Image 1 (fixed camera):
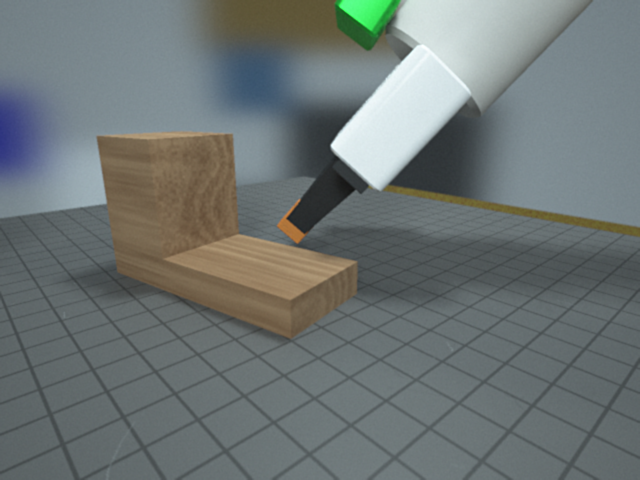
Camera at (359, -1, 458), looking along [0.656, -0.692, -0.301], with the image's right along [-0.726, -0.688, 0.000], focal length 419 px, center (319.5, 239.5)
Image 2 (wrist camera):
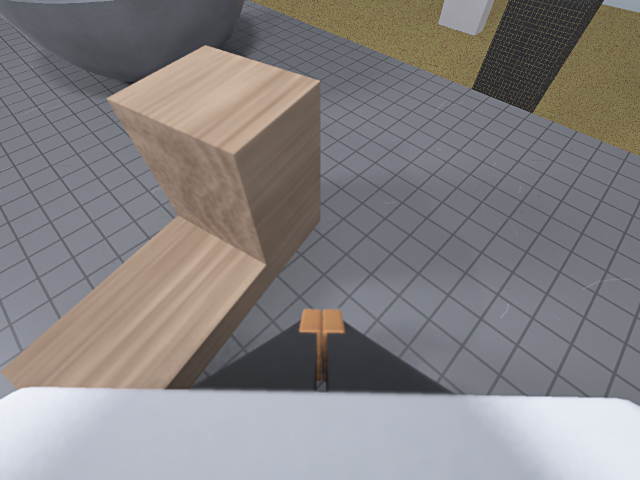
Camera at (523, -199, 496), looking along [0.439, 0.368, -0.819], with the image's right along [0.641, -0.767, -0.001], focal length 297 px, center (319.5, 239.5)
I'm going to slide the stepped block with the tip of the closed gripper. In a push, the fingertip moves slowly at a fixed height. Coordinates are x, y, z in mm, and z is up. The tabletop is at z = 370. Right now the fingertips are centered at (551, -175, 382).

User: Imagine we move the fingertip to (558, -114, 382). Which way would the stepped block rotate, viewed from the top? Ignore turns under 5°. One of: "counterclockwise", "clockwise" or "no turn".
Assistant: no turn

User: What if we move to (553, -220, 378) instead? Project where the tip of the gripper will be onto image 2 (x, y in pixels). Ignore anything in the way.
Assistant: (423, 413)
